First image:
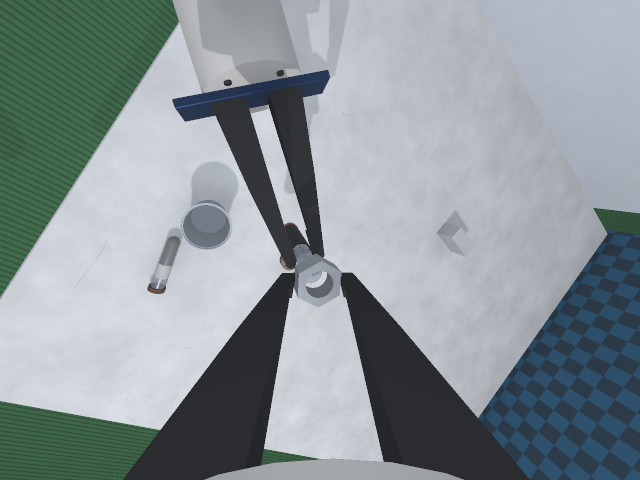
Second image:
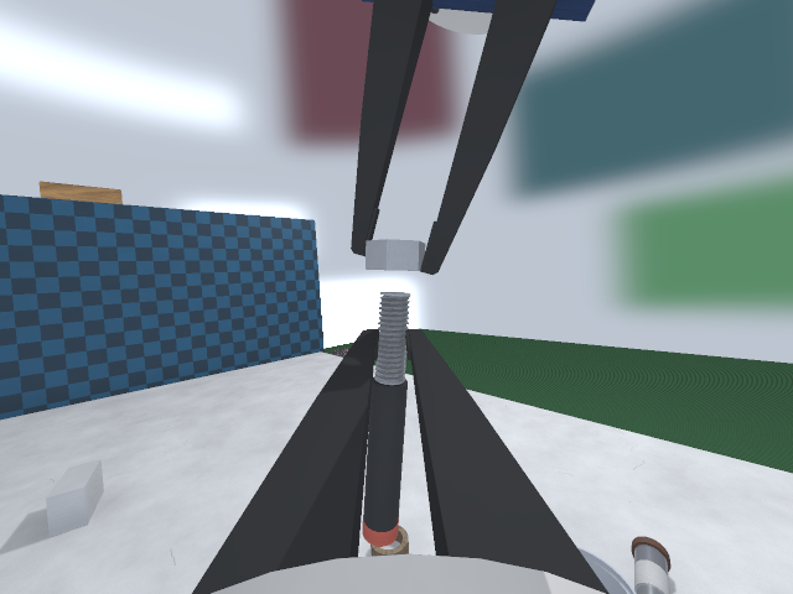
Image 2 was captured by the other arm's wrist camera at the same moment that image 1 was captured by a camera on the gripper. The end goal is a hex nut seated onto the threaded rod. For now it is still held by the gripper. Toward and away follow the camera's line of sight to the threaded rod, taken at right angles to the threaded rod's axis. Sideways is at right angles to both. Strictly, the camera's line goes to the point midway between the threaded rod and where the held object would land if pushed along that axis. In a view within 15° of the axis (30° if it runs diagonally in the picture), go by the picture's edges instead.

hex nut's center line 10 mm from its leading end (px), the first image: (318, 282)
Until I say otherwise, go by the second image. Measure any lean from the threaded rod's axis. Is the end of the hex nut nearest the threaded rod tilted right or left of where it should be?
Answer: right
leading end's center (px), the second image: (395, 270)
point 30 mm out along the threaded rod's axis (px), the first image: (321, 293)
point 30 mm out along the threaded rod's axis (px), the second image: (399, 231)
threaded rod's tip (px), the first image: (311, 273)
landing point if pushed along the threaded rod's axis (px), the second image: (394, 293)
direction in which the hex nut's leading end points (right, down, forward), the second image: [-0.03, 1.00, 0.06]
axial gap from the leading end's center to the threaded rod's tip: 1.1 cm
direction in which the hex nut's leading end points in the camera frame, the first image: [-0.24, -0.24, 0.94]
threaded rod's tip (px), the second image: (395, 292)
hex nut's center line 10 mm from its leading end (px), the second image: (396, 249)
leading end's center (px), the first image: (314, 275)
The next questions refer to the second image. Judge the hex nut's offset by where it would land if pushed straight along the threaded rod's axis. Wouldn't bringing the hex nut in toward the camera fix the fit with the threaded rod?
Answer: No
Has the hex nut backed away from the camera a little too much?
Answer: No
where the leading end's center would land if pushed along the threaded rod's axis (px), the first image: (311, 269)
